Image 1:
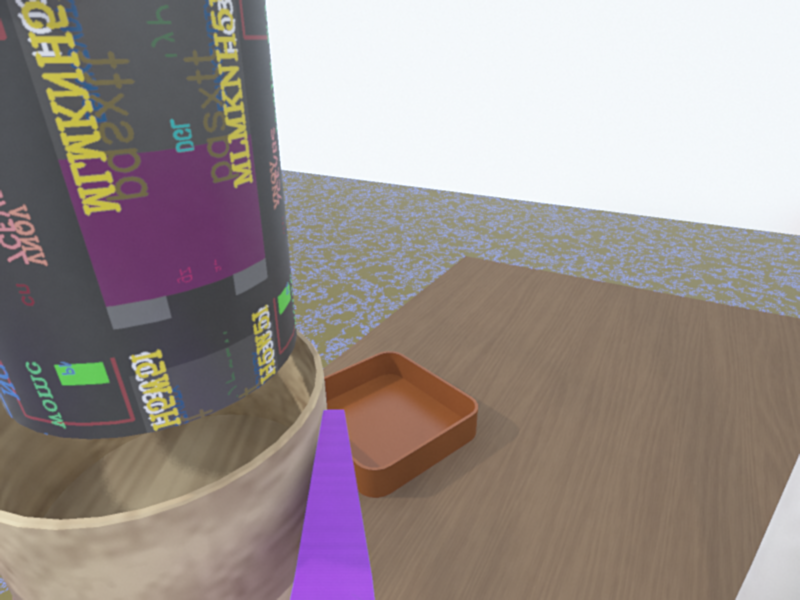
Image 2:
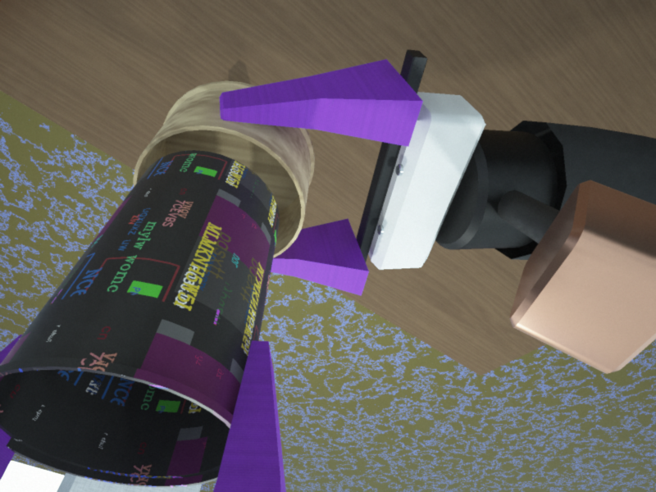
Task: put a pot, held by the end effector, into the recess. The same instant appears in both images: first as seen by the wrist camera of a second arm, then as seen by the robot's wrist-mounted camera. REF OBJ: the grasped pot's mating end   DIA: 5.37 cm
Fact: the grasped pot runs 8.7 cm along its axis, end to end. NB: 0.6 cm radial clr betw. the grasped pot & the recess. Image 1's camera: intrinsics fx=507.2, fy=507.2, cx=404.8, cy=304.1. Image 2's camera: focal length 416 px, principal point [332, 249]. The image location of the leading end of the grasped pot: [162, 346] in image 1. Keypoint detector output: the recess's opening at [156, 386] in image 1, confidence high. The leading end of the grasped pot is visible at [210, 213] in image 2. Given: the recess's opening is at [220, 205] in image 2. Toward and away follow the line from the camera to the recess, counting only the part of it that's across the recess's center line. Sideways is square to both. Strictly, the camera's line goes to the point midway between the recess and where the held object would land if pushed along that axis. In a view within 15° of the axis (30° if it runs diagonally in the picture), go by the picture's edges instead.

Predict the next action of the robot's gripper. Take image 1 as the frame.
It's lined up and straight, so slide it straight in.
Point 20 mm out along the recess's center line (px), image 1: [132, 300]
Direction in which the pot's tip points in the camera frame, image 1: [0.00, 0.89, 0.46]
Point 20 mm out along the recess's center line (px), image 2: [207, 237]
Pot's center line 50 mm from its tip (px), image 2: [167, 313]
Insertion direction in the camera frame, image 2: [0.03, -0.66, 0.75]
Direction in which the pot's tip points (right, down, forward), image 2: [0.03, -0.66, 0.75]
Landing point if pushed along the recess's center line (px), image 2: [215, 200]
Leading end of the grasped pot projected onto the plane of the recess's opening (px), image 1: [171, 381]
